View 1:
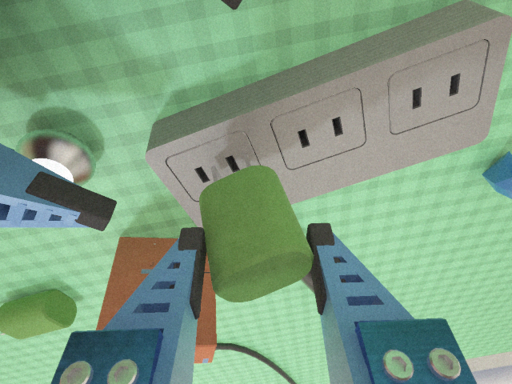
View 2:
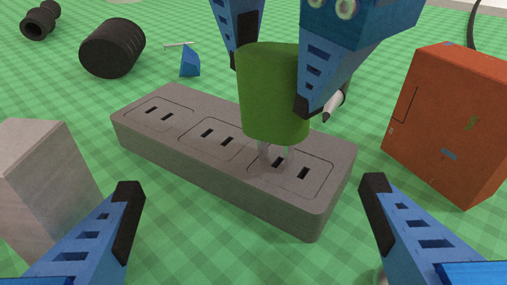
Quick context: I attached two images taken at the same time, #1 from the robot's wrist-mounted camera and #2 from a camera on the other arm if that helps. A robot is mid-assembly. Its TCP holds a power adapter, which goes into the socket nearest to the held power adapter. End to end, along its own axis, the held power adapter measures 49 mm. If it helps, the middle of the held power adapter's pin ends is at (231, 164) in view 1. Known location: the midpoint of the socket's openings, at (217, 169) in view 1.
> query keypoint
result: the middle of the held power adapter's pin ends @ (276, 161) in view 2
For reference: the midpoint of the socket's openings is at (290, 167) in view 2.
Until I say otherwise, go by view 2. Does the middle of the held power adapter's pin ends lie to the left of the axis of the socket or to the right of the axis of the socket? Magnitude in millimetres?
6.5 mm left

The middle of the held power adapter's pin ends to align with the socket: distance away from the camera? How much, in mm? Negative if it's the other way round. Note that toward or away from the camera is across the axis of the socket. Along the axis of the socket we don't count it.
-1.1

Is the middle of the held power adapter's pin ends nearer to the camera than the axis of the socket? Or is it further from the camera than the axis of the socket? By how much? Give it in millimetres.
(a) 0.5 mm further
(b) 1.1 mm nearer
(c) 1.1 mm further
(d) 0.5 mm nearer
c

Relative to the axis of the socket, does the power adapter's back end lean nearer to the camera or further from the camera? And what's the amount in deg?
5.6° further

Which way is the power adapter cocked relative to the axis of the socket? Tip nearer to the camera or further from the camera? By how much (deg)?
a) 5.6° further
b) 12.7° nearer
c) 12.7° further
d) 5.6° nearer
d

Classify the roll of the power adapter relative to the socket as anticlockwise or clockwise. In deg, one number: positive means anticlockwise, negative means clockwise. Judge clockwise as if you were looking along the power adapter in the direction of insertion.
1.5

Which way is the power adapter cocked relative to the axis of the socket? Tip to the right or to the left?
right

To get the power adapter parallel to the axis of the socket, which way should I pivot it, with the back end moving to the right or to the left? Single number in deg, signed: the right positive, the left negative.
4.7

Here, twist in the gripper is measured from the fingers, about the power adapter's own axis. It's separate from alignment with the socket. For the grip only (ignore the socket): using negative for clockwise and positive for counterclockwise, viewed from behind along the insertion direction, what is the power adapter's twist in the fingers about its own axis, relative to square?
19.6°
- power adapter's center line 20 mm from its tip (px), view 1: (242, 201)
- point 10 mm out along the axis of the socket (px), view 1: (218, 187)
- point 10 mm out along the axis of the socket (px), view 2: (292, 150)
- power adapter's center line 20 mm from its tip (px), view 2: (274, 121)
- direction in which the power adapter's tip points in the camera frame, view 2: [0.07, 0.83, 0.55]
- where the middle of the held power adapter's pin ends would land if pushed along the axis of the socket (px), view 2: (275, 164)
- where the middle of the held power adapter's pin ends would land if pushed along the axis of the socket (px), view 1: (230, 161)

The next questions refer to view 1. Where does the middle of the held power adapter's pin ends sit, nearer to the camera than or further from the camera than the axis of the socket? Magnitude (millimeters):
3.8 mm nearer

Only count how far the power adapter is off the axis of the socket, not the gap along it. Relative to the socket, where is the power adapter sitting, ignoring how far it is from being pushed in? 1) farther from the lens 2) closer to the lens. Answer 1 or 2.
2

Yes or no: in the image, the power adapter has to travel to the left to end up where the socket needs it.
Yes
